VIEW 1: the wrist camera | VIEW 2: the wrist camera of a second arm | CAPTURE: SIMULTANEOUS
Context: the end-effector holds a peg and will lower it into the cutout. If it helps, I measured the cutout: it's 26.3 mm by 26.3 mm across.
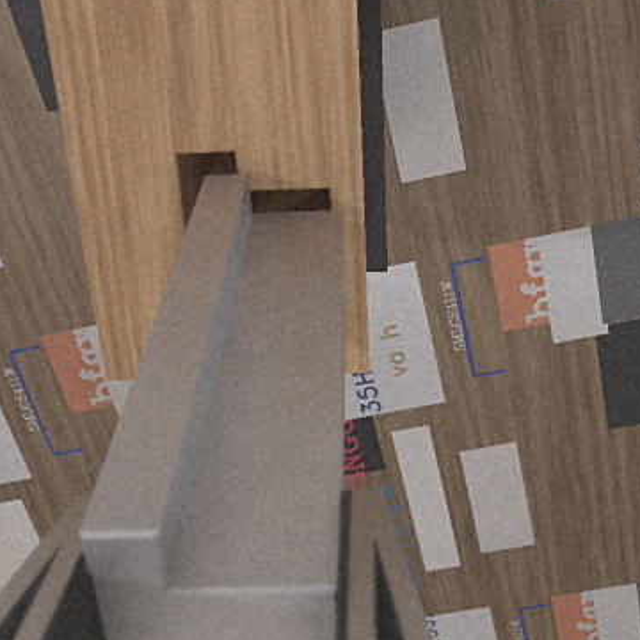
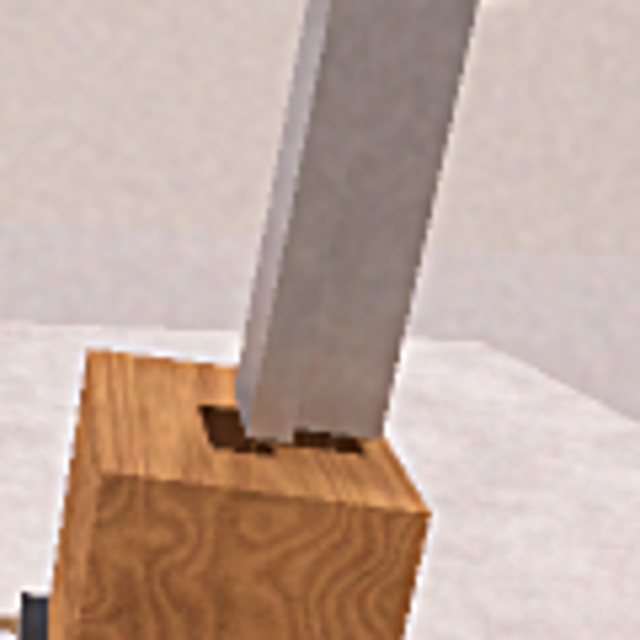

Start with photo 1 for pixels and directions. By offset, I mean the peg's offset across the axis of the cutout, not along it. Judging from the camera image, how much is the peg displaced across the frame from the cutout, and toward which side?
4 mm toward the right
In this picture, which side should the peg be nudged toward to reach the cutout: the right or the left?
It should be nudged toward the left.
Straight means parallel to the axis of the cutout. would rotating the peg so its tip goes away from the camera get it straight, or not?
yes
